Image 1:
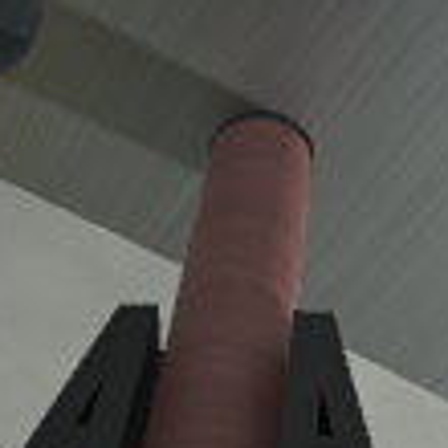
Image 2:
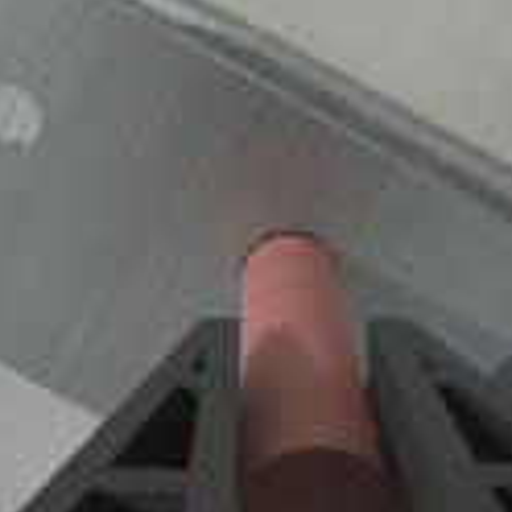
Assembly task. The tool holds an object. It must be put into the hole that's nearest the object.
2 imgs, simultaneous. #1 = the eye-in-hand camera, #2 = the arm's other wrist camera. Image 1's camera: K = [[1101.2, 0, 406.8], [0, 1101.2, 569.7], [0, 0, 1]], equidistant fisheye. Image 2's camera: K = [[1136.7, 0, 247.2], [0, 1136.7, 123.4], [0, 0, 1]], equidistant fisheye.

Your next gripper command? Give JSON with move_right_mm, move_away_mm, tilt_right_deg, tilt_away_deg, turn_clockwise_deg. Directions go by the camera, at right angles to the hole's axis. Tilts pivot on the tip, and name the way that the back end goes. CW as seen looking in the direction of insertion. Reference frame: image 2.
{"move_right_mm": 0.0, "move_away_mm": 0.1, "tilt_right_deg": 0, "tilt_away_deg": 0, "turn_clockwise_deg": 0}
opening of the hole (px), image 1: [261, 156]
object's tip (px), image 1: [260, 162]
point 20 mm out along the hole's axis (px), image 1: [245, 245]
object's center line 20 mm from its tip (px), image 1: [244, 252]
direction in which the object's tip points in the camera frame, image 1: [-0.02, -0.78, 0.63]
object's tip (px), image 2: [289, 280]
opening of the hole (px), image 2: [289, 277]
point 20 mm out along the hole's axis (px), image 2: [295, 330]
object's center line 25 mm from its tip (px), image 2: [297, 349]
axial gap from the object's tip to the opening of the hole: 1 mm
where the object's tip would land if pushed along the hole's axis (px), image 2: [289, 277]
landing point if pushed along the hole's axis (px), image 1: [261, 157]
